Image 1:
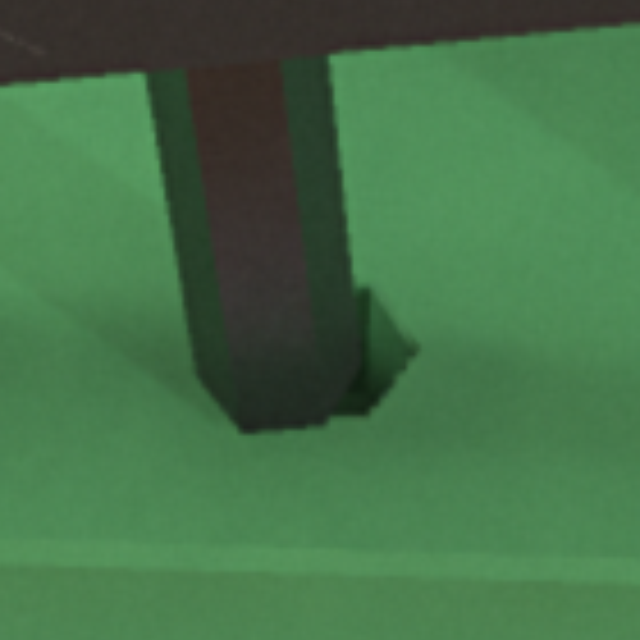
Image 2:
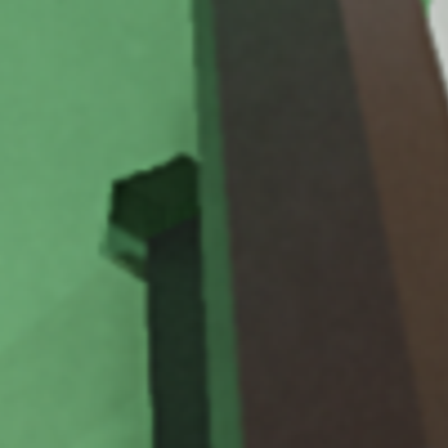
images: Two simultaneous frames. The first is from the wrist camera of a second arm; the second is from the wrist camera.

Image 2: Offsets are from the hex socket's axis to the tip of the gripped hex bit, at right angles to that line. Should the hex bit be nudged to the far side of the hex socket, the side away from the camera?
No
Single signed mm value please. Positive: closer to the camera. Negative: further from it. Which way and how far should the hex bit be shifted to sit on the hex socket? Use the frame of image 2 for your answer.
2
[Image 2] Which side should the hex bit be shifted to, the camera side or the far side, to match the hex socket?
The camera side, 2 mm.
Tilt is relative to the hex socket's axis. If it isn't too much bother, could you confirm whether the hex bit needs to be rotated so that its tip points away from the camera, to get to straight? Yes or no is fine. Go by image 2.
Yes
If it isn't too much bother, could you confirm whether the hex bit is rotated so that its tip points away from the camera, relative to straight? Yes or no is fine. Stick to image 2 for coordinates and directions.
No
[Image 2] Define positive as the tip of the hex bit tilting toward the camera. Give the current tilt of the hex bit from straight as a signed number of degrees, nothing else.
4
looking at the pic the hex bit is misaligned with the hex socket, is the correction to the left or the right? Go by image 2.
to the left
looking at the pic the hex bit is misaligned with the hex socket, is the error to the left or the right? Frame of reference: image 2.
to the right
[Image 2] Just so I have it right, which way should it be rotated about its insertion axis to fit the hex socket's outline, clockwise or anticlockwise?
Clockwise
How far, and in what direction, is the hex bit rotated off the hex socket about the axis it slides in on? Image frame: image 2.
6 degrees counterclockwise
